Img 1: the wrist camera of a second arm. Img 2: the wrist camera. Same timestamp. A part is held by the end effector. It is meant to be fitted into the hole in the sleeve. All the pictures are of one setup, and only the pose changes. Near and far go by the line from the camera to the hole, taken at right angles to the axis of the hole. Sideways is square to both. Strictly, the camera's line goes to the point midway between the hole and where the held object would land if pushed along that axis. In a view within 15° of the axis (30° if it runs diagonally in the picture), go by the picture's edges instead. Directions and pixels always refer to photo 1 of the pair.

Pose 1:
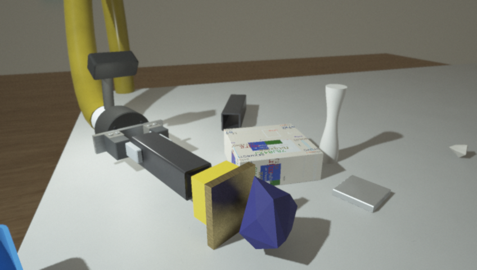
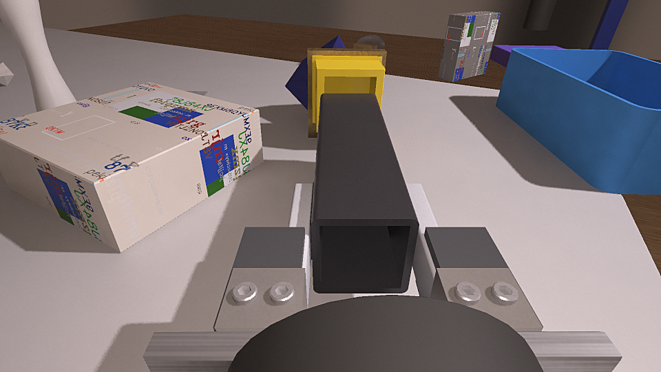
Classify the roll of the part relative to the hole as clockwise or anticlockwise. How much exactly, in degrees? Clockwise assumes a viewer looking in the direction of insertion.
1 degree anticlockwise

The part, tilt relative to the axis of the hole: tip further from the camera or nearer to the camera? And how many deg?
3 degrees nearer

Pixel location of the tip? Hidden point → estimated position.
(198, 181)

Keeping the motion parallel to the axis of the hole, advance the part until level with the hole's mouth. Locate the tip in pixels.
(212, 189)

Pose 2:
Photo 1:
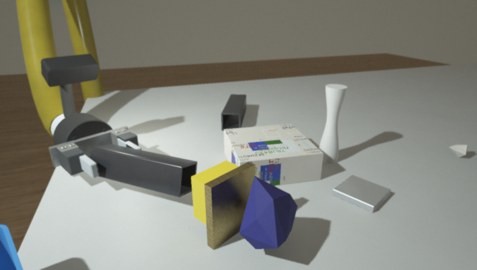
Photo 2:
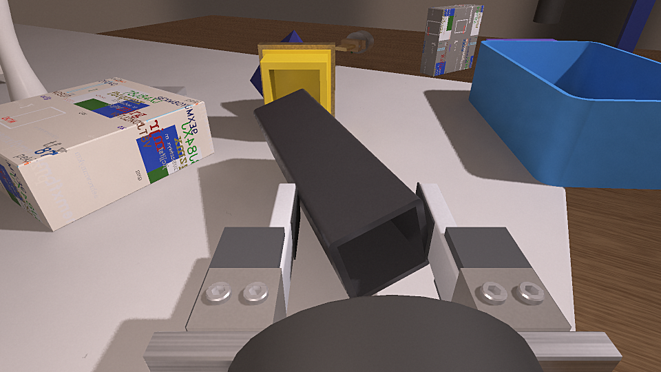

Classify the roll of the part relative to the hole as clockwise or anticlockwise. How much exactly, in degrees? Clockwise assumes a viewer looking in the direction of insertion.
17 degrees anticlockwise

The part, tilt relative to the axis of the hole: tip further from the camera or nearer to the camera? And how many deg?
15 degrees further

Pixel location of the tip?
(188, 178)

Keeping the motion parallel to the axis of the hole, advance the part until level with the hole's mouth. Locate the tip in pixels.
(211, 192)

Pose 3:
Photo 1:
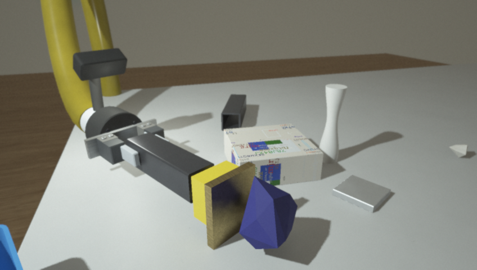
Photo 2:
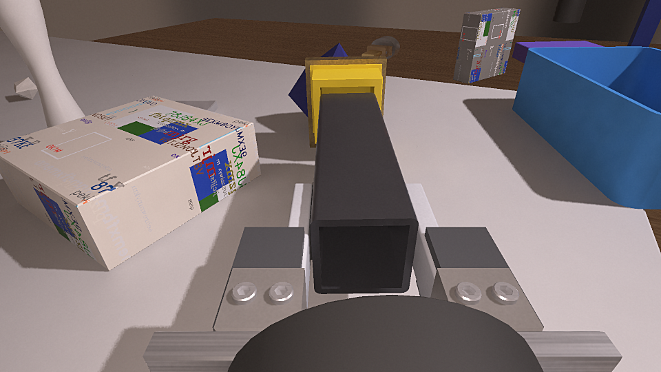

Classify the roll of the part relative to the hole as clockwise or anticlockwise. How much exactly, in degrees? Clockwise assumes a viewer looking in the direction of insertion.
0 degrees

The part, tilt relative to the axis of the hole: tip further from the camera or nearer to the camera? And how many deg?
0 degrees

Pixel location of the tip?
(202, 183)

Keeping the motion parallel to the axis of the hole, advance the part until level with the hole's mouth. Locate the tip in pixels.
(210, 187)

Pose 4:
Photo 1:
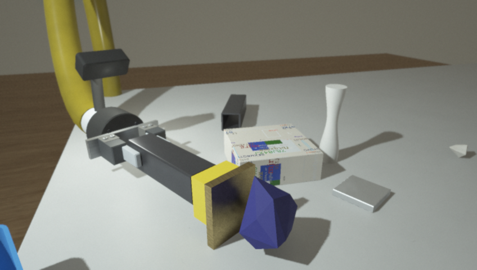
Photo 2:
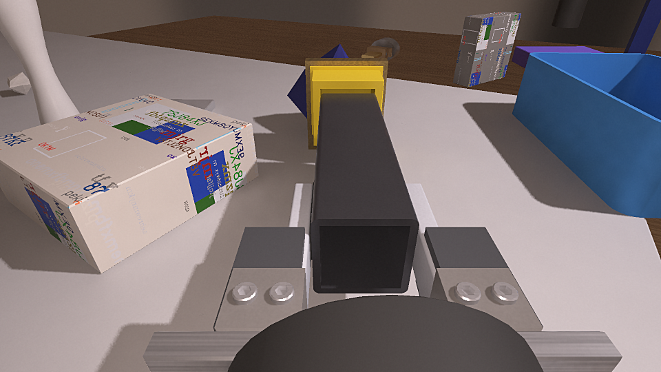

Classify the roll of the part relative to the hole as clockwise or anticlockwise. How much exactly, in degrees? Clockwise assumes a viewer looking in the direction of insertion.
0 degrees

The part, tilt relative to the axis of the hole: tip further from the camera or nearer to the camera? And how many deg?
0 degrees

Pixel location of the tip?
(204, 184)

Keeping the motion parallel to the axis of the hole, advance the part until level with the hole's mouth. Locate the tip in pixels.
(210, 187)
